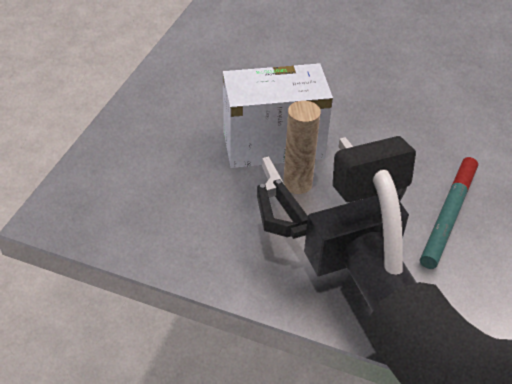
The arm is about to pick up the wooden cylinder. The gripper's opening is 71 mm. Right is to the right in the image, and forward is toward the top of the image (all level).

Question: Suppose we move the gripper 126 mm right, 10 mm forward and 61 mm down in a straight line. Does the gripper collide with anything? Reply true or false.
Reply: true
